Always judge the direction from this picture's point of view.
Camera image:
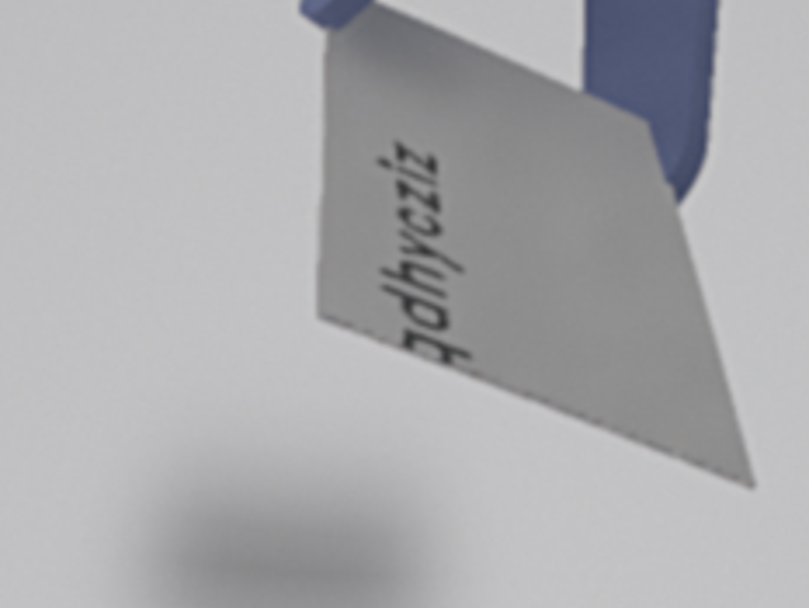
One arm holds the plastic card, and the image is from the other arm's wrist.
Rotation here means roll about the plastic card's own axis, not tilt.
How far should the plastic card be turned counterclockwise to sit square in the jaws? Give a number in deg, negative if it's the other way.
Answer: -14
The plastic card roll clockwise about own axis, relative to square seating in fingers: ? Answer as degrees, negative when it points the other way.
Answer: -14
